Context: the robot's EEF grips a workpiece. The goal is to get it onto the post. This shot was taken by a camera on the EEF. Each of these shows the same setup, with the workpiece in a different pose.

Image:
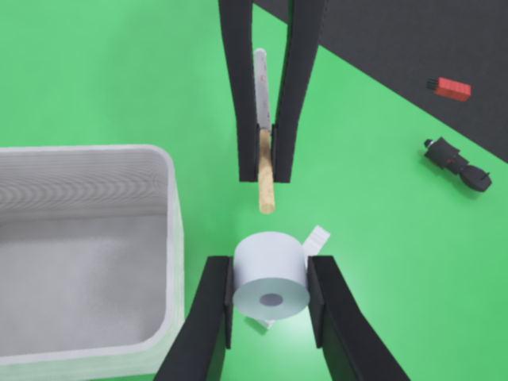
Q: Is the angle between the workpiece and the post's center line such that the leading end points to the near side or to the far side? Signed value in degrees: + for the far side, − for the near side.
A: 0
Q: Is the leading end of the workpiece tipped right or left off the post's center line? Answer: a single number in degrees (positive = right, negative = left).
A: 0
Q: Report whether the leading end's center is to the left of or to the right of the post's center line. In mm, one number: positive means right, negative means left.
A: 0.0
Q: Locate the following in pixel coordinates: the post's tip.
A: (266, 208)
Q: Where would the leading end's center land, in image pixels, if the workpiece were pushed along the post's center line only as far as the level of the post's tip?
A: (266, 208)

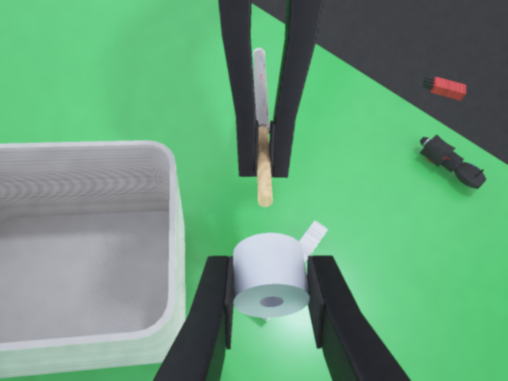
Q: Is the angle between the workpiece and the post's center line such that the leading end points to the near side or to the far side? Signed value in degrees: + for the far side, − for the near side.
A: -7
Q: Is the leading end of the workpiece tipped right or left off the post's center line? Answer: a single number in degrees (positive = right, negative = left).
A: -1
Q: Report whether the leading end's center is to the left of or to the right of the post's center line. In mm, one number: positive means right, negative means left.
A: +0.2
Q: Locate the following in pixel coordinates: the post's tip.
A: (265, 201)
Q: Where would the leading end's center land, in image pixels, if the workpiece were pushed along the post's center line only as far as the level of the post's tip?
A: (265, 196)

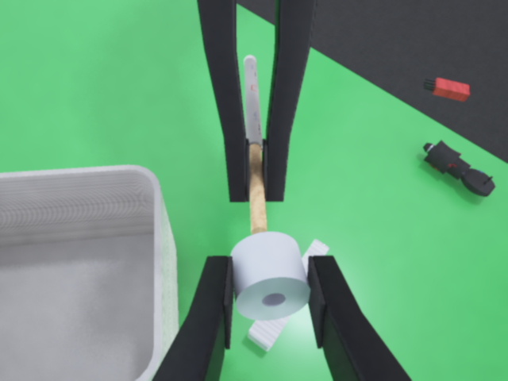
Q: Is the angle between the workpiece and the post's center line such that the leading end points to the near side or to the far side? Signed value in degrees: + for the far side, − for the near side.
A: -1
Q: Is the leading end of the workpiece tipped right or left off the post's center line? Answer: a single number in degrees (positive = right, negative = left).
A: -6
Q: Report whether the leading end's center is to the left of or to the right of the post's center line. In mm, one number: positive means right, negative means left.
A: +1.5
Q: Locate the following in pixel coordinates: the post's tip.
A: (259, 232)
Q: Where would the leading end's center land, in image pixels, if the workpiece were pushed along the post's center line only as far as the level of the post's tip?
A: (263, 232)

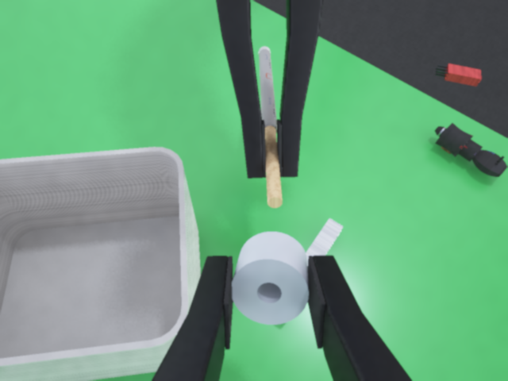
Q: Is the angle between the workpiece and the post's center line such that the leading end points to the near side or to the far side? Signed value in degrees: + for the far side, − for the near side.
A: +21
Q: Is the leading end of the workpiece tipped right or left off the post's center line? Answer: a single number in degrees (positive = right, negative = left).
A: +5
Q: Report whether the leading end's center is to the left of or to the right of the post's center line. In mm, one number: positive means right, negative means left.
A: -2.1
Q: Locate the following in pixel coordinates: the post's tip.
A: (274, 202)
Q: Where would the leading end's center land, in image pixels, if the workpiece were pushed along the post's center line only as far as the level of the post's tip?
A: (270, 208)

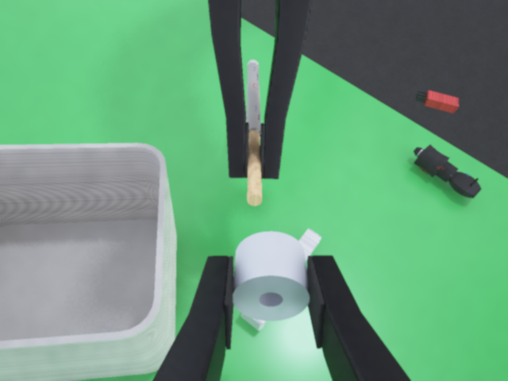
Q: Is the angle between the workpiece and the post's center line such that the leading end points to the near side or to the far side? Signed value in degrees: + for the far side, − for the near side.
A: -2
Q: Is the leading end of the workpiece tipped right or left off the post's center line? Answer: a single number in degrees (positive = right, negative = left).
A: +2
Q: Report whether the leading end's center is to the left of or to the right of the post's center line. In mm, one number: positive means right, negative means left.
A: +5.2
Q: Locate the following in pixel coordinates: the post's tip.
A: (254, 200)
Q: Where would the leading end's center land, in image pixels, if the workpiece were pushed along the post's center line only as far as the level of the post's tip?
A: (267, 203)

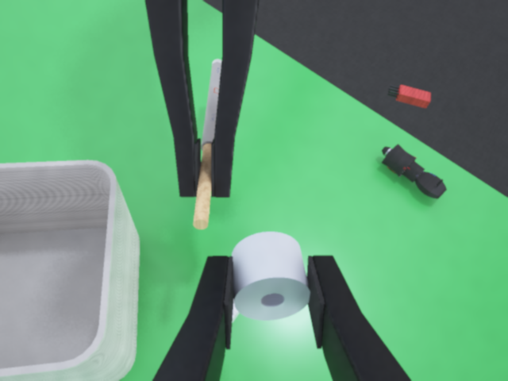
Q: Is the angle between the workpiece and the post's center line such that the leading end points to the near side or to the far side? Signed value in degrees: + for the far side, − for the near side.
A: 0
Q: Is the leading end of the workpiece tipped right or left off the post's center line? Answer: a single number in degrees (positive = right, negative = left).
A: -3
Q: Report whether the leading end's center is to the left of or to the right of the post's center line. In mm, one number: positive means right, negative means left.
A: +25.4
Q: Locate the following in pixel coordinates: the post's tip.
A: (200, 224)
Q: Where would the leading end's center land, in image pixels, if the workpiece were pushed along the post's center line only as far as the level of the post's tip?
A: (263, 210)

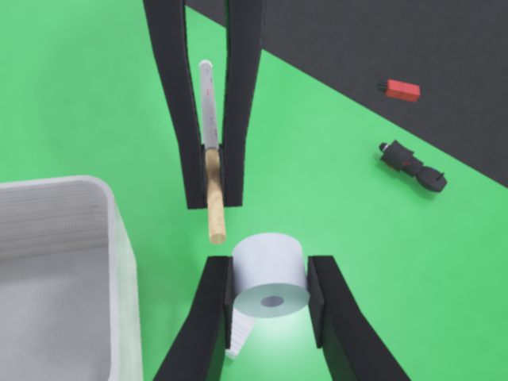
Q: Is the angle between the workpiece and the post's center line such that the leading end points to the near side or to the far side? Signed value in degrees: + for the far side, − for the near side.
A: -7
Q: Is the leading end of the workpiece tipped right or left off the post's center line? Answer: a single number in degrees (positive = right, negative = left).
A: +4
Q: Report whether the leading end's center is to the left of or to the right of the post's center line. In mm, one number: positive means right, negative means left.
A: +17.1
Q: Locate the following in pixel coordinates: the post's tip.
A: (217, 239)
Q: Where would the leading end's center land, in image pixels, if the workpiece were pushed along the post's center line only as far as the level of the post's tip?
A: (263, 233)

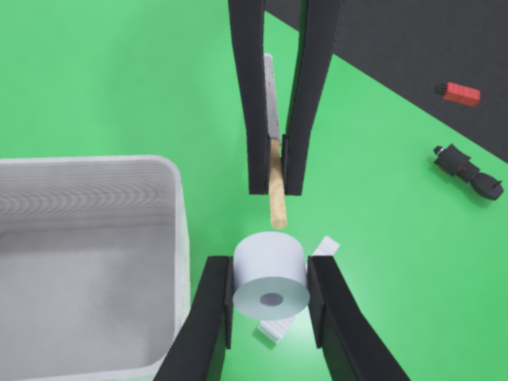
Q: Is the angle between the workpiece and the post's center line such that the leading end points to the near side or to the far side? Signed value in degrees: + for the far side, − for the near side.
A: +1
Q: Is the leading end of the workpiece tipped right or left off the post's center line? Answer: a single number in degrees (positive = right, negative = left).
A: -1
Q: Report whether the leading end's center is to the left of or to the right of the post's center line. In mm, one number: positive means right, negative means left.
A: -4.6
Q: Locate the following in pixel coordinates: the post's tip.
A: (279, 223)
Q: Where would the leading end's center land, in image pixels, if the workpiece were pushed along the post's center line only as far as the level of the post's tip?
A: (267, 223)
